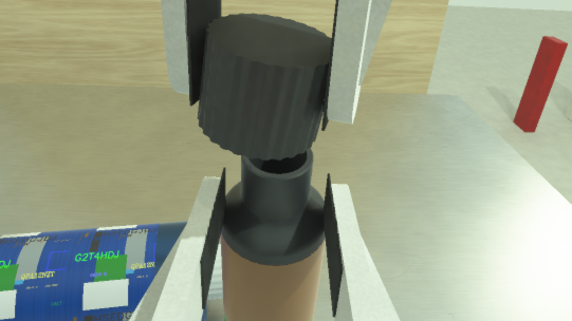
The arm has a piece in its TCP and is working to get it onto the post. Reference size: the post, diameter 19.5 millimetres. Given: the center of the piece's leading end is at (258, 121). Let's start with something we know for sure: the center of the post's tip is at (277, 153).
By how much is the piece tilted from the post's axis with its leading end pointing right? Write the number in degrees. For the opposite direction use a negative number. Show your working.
Leading end at (258, 121)
20 mm back along its center line: (273, 37)
If it were straight, that would be at (260, 38)
The difference has a component of 13.9 px right
At about 5.11 px/mm, that's 13.9 / 5.11 = 2.7 mm
Its back end leans asin(2.7 / 20) = 8° that way, so its leading end points left
Answer: -8
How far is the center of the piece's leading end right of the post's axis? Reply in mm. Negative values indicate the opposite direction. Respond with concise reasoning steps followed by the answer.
Leading end at (258, 121), post at (277, 153)
Gap along the axis ≈ 18.8 mm
Pushed straight on, it lands at (256, 184)
Its miss has a component of 19.4 px left
Scale that way ≈ 3.91 px/mm
Offset = 19.4 / 3.91 = 5.0 mm
Answer: -5.0
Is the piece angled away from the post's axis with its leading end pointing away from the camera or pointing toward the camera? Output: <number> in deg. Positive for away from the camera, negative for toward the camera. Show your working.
If it were straight, the piece would be seen about 54° from end-on
It's seen about 57° from end-on
Its back end leans 57 - 54 = 3° away from the camera, so its leading end points toward the camera
Answer: -3
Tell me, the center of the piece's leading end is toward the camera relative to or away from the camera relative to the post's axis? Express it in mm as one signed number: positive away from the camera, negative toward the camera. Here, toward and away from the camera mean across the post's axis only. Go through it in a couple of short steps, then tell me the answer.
Leading end at (258, 121), post at (277, 153)
Gap along the axis ≈ 18.8 mm
Pushed straight on, it lands at (256, 184)
Its miss has a component of 31.8 px toward the camera
Scale that way ≈ 2.66 px/mm
Offset = 31.8 / 2.66 = 12.0 mm
Answer: -12.0
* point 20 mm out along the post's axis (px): (280, 89)
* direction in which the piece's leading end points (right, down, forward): [-0.18, 0.86, 0.47]
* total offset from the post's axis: 13.0 mm
